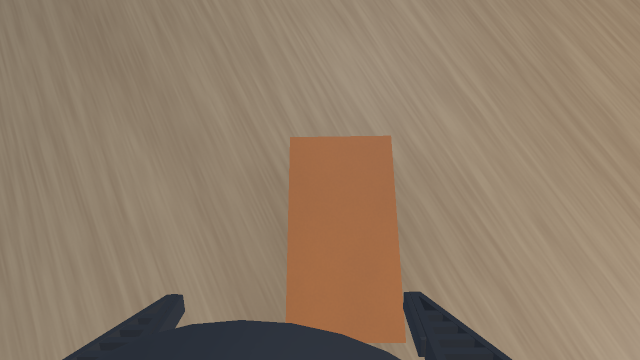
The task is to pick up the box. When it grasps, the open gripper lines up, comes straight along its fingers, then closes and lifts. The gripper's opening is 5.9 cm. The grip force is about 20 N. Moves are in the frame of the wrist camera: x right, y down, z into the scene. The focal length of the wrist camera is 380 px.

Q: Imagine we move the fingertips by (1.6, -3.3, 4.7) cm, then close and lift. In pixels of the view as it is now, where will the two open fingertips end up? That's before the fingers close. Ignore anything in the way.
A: (267, 181) and (417, 178)

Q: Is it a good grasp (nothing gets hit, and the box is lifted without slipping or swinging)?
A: Yes.

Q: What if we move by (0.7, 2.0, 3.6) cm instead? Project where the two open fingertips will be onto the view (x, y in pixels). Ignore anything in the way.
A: (240, 325) and (401, 323)

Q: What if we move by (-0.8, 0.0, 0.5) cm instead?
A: (162, 297) and (370, 294)

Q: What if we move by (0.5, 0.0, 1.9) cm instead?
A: (221, 283) and (406, 281)

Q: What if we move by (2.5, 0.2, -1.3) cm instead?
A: (268, 330) and (521, 327)

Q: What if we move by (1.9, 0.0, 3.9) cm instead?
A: (272, 268) and (431, 266)
